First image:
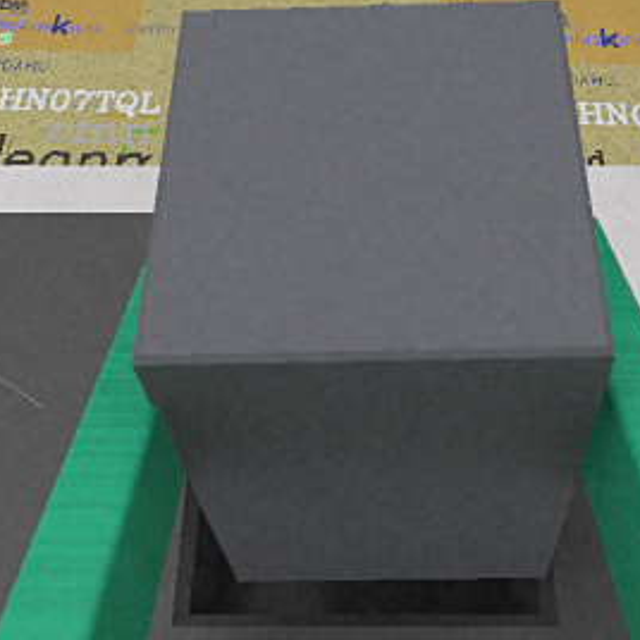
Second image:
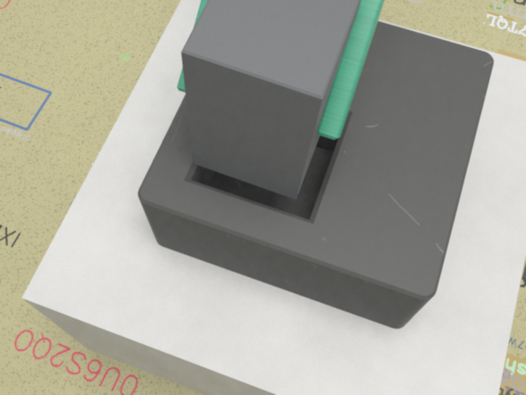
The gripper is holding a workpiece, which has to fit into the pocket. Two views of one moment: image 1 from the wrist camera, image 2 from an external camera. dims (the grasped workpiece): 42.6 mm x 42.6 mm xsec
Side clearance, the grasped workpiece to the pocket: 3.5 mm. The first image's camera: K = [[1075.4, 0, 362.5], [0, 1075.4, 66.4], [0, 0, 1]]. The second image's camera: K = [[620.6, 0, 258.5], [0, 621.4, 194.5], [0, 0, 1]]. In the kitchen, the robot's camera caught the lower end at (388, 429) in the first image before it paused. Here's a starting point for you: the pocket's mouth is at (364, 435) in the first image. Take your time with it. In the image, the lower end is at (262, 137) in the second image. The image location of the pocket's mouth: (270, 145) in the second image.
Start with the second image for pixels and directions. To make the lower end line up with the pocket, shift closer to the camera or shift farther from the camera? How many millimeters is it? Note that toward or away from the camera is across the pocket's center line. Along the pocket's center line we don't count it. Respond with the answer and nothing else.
2 mm closer
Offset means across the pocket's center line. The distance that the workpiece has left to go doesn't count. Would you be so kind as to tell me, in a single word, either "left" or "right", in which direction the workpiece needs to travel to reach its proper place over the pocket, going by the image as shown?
right
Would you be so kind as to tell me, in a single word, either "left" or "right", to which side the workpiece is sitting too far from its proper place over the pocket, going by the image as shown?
left
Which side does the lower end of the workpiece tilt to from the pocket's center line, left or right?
Left
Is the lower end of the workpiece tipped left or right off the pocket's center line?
Left
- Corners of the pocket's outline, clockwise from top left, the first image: (217, 290), (511, 290), (543, 611), (187, 611)
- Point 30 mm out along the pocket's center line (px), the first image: (365, 350)
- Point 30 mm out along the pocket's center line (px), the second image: (272, 104)
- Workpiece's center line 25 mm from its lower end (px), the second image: (266, 103)
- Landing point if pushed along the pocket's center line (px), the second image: (262, 141)
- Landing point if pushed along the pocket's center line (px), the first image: (388, 438)
